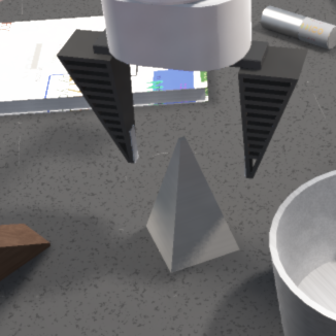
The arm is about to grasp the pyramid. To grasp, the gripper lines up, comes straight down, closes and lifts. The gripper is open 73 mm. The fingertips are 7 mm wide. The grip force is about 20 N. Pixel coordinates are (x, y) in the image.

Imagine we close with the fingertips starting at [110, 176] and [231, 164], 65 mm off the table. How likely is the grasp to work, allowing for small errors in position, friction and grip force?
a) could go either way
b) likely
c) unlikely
a
